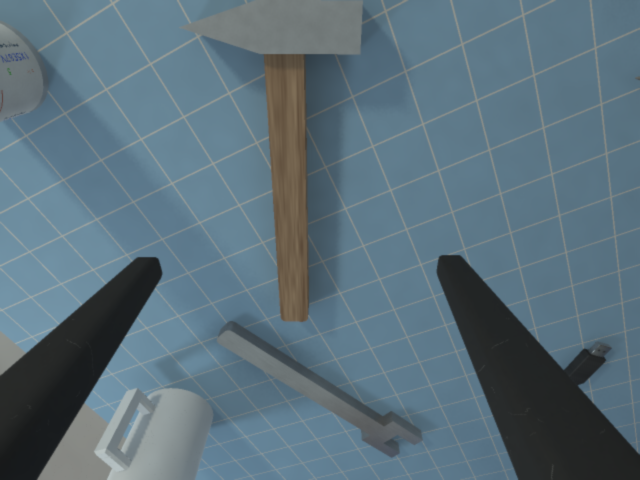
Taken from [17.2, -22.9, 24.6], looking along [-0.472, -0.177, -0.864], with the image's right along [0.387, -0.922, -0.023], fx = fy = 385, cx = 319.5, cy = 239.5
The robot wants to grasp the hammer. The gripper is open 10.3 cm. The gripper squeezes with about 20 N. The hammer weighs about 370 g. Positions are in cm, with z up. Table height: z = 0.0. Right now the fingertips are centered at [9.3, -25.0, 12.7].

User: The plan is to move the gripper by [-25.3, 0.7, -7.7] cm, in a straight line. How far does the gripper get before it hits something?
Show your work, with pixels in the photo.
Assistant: Path of the gripper's tip: [297, 265] to [189, 438]
Height above the table: 12.7 cm to 5.0 cm
After 23.5 cm, a finger hits the mug at [110, 451].
Answer: About 23.5 cm

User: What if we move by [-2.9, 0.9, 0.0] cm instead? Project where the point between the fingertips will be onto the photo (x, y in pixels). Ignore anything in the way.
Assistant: [250, 312]

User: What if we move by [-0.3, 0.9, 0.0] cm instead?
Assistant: [271, 263]
